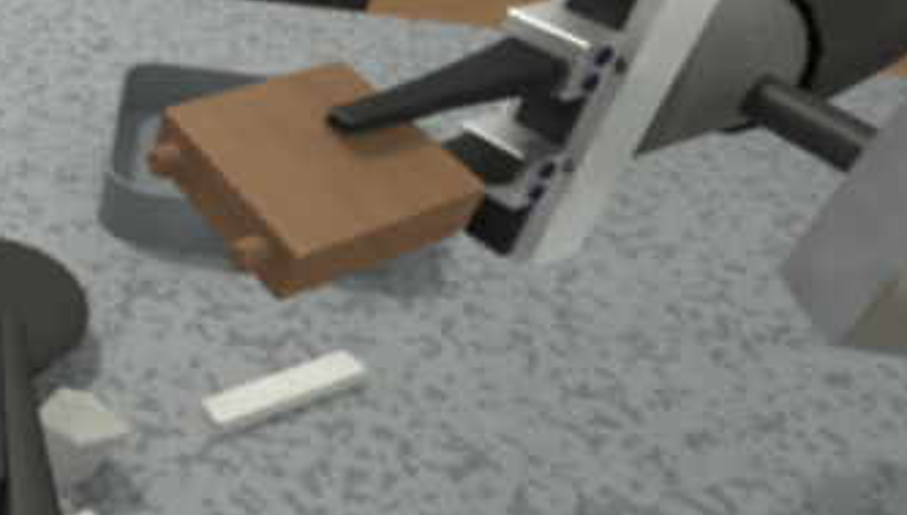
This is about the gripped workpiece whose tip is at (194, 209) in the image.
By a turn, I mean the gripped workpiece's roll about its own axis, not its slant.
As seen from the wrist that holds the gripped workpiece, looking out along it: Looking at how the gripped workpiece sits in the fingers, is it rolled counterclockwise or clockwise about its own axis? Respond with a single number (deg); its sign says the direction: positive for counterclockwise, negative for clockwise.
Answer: 11
